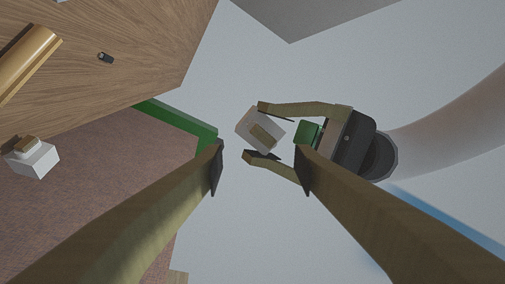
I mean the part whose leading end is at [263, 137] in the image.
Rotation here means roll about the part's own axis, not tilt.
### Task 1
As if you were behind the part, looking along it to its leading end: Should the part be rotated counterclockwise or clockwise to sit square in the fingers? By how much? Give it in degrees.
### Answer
24 degrees clockwise

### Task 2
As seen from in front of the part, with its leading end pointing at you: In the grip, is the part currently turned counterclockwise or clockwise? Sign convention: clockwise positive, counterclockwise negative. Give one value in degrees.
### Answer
24
